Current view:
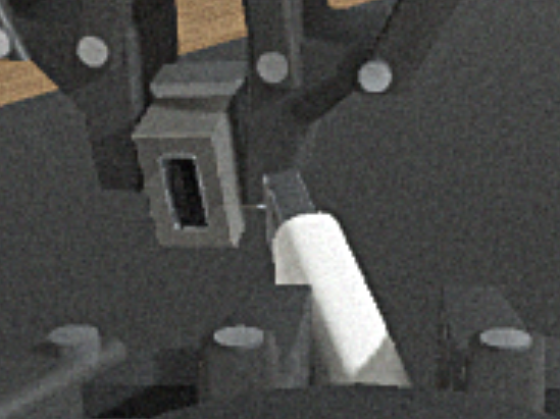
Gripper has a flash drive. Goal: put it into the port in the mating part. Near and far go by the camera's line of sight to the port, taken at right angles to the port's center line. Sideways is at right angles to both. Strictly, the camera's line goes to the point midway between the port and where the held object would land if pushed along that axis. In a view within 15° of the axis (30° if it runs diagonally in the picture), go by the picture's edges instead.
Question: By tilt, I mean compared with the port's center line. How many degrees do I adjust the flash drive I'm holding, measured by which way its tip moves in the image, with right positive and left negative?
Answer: 26°
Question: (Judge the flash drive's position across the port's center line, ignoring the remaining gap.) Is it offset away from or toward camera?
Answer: Toward
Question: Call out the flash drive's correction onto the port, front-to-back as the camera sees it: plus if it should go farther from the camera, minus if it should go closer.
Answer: +16 mm
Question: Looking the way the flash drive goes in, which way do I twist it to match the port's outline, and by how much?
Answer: Counterclockwise, 6°
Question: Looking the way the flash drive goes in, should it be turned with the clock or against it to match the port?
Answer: Against it
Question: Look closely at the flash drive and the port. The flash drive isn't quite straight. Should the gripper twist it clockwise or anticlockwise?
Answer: anticlockwise
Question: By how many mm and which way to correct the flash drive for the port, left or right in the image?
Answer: 13 mm left
